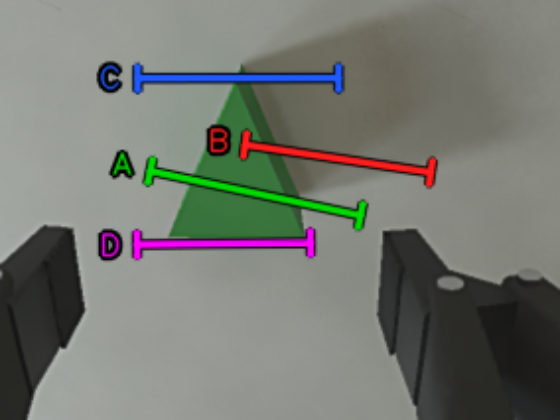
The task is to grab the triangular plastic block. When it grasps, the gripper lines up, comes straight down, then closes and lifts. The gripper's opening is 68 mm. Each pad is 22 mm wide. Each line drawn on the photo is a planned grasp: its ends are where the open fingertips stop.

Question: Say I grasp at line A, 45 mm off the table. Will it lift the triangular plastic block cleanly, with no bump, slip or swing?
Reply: No
